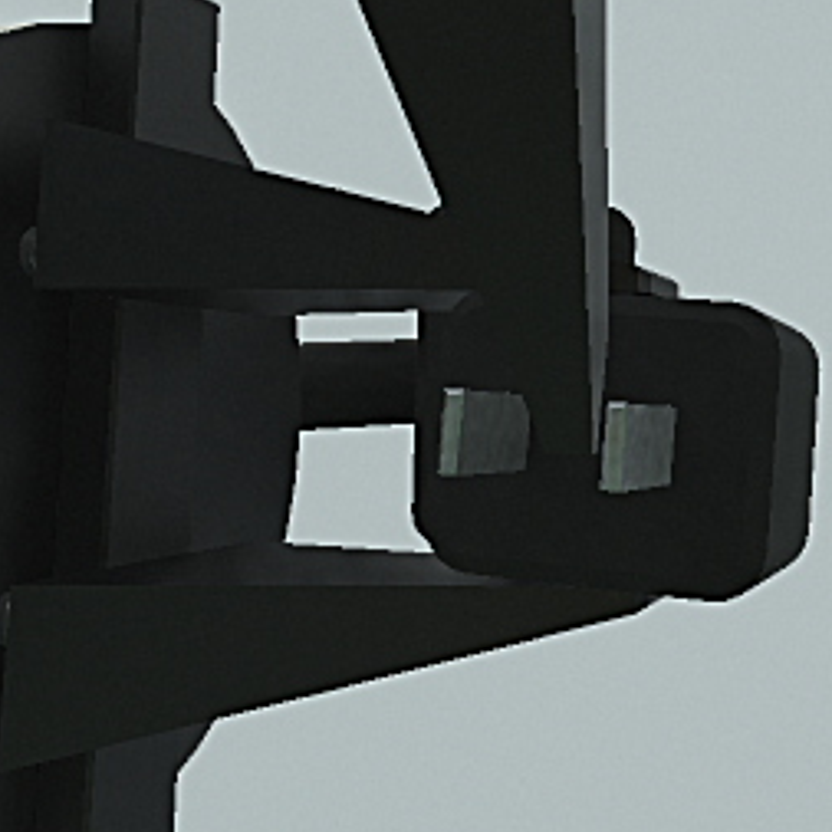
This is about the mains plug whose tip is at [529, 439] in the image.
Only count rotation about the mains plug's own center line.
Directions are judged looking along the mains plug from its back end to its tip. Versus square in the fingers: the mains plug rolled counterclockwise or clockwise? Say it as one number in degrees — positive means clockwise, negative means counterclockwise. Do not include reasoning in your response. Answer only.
-4.2
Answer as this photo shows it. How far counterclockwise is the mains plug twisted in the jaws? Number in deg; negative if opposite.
-4.2
